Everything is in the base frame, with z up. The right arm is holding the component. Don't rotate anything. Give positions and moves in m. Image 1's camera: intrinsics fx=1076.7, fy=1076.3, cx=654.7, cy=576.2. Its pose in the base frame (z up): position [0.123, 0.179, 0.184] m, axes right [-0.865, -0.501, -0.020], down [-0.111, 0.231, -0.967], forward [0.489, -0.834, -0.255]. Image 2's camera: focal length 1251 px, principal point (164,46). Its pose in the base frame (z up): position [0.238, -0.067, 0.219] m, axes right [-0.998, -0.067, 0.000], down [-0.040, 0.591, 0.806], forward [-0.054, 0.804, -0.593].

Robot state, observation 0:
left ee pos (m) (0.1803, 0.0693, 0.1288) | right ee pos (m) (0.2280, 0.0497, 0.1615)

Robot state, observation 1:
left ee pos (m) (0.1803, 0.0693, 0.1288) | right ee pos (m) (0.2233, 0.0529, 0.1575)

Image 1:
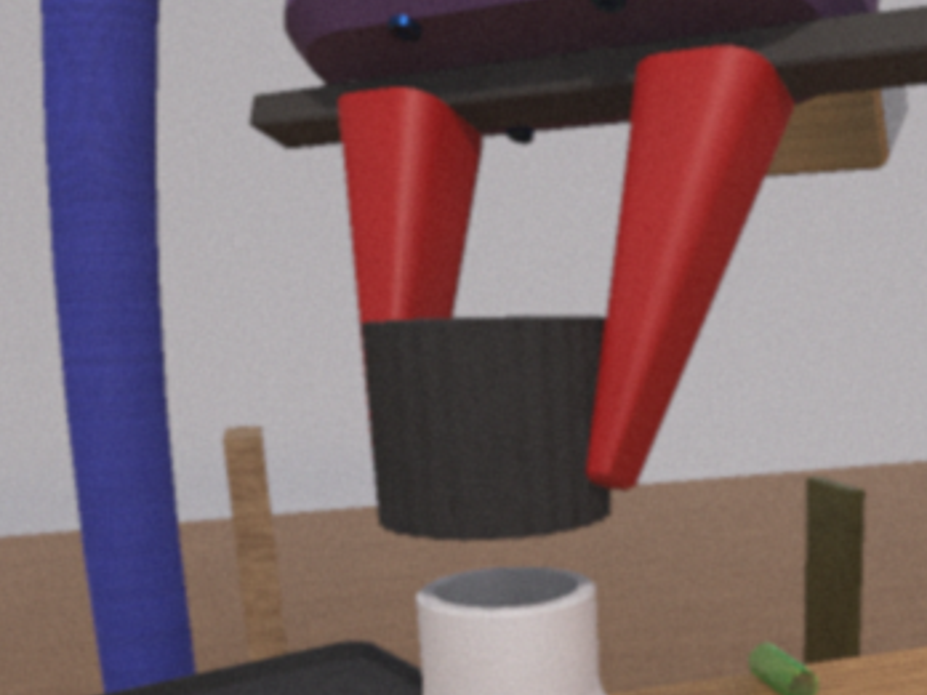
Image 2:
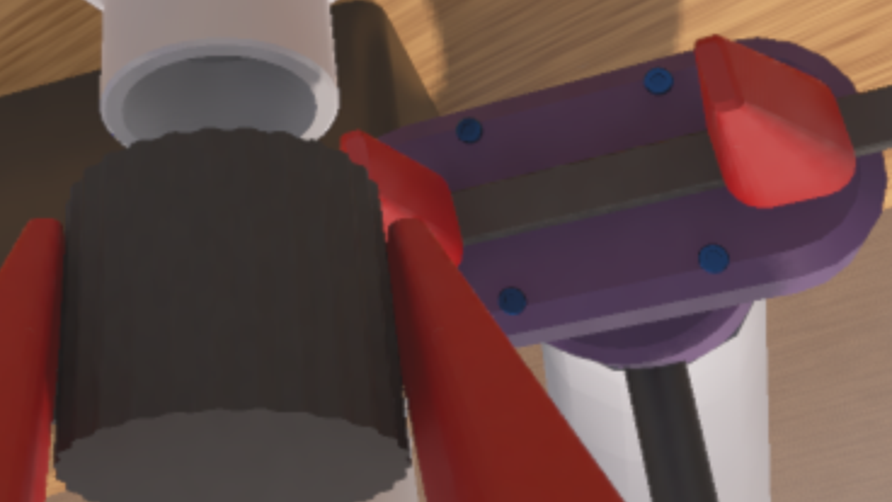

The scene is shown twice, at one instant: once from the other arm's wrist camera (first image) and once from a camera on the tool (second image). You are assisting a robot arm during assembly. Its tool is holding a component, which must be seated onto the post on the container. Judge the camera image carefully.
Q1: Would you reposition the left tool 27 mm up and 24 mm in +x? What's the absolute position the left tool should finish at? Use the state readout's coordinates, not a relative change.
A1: (0.2043, 0.0693, 0.1558)
